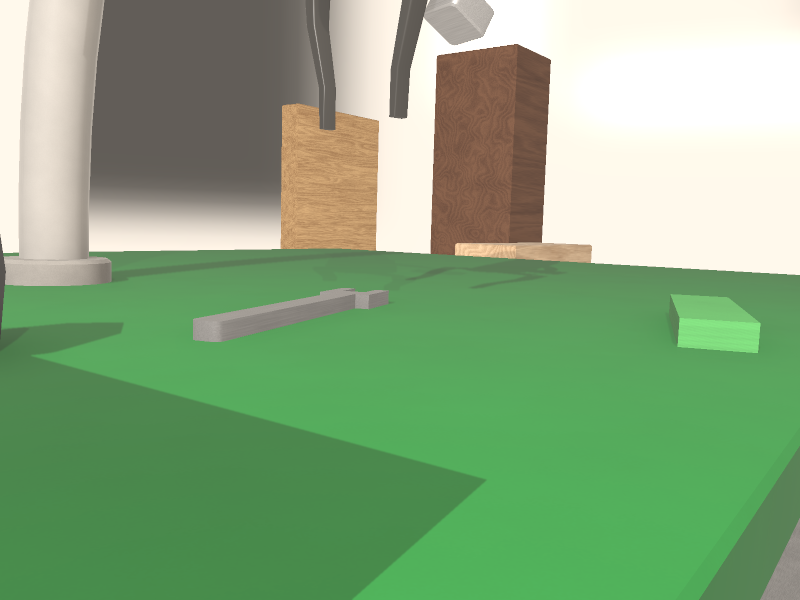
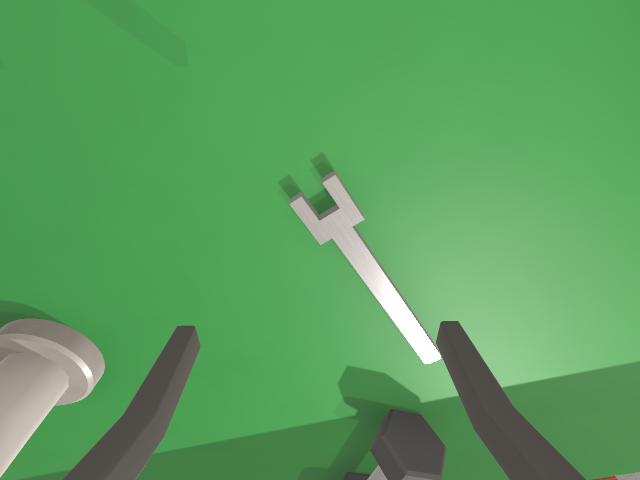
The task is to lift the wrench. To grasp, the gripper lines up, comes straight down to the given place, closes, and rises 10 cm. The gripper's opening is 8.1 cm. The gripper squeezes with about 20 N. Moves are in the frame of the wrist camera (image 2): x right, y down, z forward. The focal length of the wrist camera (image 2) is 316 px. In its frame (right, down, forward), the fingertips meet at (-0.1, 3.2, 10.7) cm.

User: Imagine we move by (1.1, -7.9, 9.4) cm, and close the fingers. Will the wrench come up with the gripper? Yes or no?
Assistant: No

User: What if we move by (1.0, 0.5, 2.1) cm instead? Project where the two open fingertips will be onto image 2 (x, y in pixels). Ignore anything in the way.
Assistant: (244, 332) and (444, 329)

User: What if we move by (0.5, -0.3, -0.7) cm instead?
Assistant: (204, 335) and (459, 330)

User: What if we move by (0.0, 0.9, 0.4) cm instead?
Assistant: (202, 360) and (433, 356)

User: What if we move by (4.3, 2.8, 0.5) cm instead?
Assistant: (327, 414) and (556, 409)
